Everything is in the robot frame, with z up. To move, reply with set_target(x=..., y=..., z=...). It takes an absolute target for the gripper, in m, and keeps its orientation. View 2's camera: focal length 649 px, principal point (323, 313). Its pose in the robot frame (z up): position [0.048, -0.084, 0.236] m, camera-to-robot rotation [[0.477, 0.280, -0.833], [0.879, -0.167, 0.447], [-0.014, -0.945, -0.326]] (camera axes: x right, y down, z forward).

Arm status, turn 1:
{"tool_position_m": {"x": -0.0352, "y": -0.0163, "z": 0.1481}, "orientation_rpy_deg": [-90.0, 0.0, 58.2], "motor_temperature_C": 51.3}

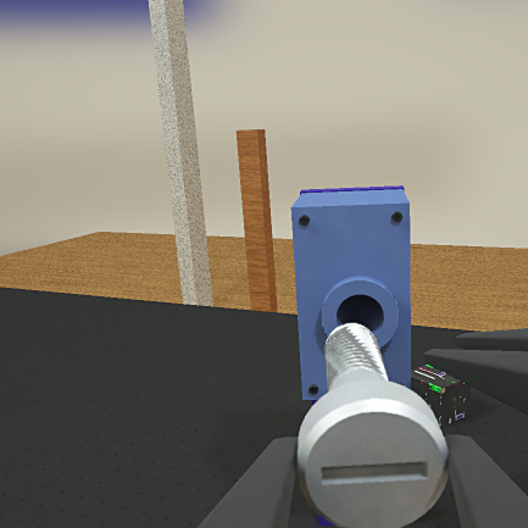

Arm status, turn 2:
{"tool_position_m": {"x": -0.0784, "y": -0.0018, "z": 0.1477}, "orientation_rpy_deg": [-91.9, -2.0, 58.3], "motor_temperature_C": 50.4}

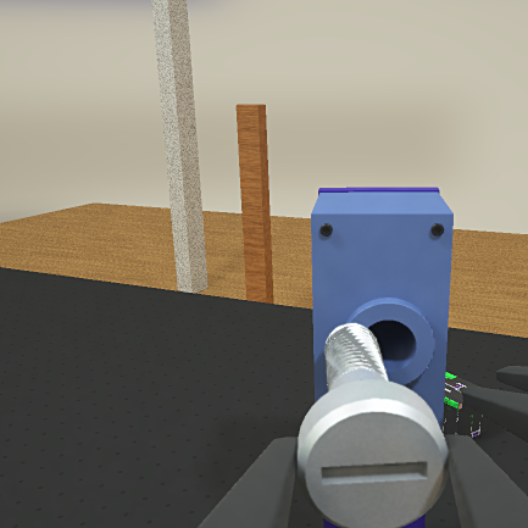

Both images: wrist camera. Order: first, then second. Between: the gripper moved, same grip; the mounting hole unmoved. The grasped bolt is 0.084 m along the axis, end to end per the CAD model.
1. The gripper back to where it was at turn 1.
set_target(x=-0.0352, y=-0.0163, z=0.1481)
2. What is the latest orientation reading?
[-91.9, -2.0, 58.3]
